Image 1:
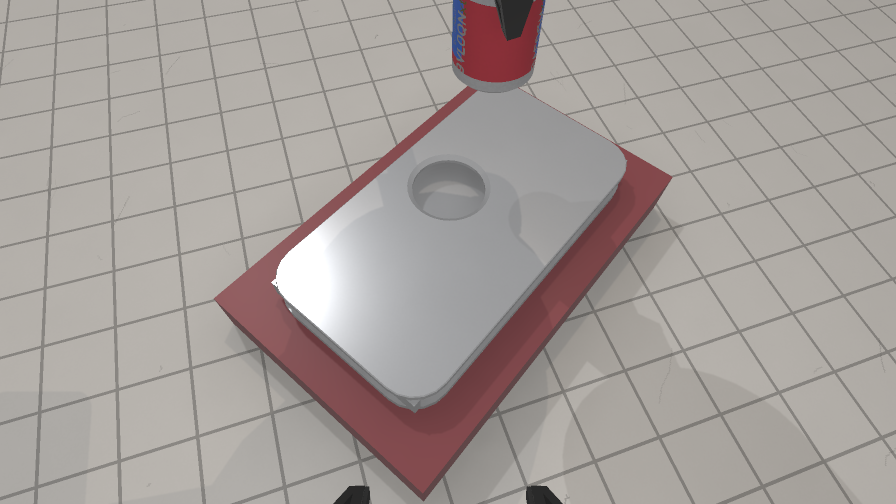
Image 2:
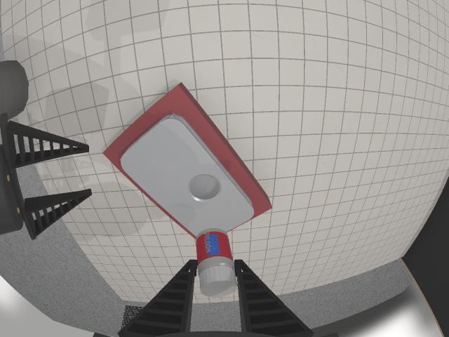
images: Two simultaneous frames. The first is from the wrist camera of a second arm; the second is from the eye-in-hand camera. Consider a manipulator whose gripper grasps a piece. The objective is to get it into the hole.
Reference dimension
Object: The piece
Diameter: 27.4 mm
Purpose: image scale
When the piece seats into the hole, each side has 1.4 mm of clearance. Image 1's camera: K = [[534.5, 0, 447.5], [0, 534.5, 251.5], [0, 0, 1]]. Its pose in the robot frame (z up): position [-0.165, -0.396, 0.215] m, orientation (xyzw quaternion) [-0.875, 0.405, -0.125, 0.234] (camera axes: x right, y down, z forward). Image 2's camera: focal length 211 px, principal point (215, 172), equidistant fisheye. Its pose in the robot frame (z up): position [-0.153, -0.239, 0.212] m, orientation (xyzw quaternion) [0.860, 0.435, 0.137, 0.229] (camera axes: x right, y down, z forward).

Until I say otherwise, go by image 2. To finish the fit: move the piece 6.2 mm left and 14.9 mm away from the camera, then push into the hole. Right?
Not yet. That move goes the wrong way. Swing the piece's rear end 4.3° left, pivoting on its leading end. Move the piece 6.2 mm left and 14.9 mm towards the camera. Then slide it straight in.
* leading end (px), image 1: (492, 70)
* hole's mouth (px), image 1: (448, 186)
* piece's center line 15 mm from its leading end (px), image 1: (496, 30)
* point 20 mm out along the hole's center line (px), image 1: (450, 153)
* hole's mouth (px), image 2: (204, 188)
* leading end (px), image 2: (211, 237)
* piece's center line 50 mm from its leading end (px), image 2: (219, 289)
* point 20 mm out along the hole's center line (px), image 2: (204, 201)
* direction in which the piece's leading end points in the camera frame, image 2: [-0.11, -0.51, 0.85]
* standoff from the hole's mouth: 51.4 mm
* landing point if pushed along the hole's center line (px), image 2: (210, 200)
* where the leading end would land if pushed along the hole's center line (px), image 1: (479, 168)

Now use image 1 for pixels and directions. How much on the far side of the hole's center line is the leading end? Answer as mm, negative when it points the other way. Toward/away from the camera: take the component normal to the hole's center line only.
10.6

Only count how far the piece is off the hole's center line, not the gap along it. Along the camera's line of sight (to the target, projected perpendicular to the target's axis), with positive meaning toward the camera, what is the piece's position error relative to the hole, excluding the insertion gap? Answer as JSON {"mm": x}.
{"mm": -10.6}

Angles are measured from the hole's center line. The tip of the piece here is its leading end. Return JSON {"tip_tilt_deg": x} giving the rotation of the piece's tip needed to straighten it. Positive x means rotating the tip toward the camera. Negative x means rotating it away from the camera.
{"tip_tilt_deg": -4.0}

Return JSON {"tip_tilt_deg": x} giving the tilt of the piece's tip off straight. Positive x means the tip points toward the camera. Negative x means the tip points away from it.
{"tip_tilt_deg": 4.0}
